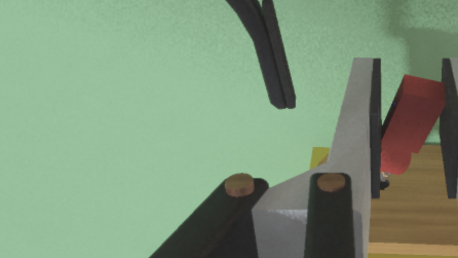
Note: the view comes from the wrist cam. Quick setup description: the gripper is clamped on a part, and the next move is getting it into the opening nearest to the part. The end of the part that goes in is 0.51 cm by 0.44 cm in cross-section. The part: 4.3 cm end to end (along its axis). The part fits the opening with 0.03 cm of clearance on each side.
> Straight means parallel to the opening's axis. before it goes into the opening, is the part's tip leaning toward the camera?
no

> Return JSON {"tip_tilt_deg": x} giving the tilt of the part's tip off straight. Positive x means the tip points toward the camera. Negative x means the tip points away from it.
{"tip_tilt_deg": -19}

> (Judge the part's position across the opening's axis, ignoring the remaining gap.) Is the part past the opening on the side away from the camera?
No

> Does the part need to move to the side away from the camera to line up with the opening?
Yes

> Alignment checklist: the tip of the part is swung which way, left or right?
left

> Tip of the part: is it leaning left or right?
Left.
